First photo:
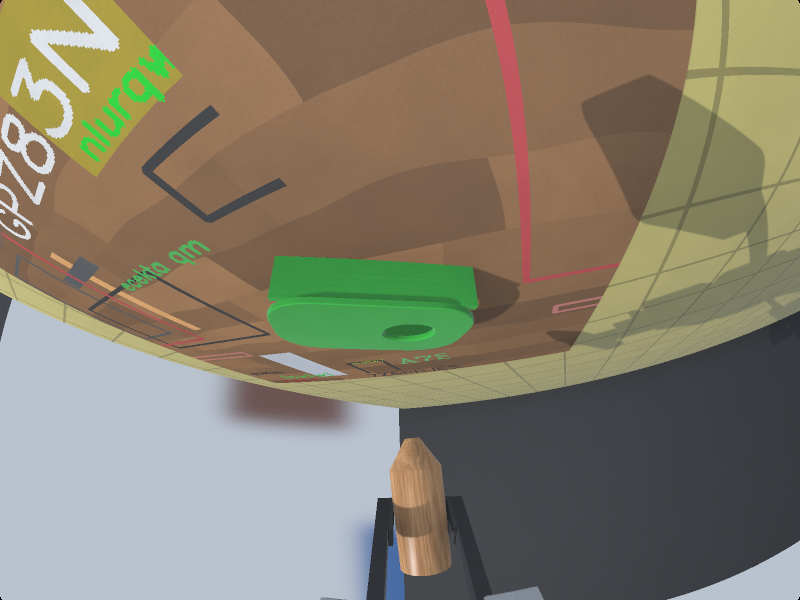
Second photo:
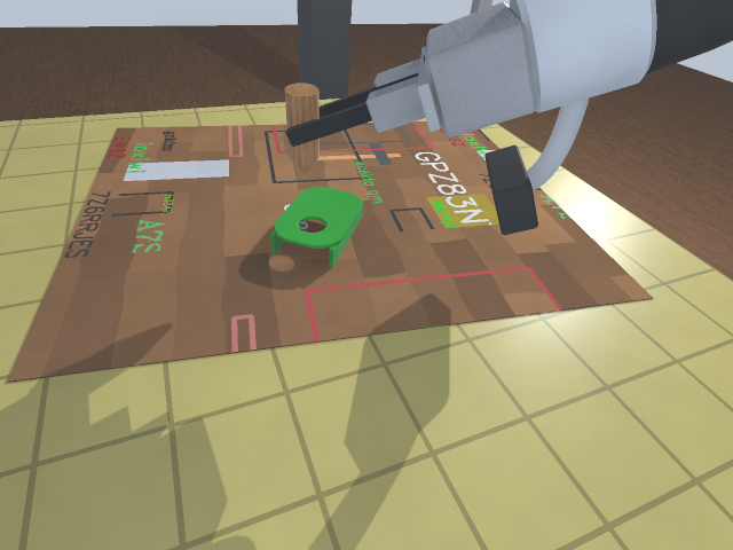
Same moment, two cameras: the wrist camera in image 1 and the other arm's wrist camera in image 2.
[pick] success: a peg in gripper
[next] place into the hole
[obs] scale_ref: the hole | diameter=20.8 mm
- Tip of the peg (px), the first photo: (411, 438)
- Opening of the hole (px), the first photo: (408, 333)
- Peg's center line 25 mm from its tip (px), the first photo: (418, 497)
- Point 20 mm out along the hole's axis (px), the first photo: (410, 381)
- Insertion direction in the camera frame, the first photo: [-0.03, -0.91, 0.42]
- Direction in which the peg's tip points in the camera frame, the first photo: [-0.10, -0.90, 0.42]
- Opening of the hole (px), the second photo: (311, 224)
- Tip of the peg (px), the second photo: (304, 171)
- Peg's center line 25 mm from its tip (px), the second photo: (303, 137)
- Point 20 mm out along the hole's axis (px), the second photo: (311, 201)
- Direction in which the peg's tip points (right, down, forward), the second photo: [-0.06, 0.71, 0.70]
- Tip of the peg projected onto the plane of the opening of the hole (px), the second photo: (305, 223)
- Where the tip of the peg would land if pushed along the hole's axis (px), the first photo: (408, 337)

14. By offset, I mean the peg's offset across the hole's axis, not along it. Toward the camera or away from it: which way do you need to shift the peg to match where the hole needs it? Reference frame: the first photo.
Toward

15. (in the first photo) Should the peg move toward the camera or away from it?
toward

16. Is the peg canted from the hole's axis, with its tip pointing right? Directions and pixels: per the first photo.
No

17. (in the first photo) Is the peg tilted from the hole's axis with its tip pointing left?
Yes

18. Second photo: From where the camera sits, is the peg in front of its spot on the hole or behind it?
behind

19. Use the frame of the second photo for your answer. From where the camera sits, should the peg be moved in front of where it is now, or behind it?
in front

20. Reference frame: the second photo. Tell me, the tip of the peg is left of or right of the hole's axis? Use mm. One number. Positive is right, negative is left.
-5

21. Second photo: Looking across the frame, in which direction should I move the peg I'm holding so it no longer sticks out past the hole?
To the right.
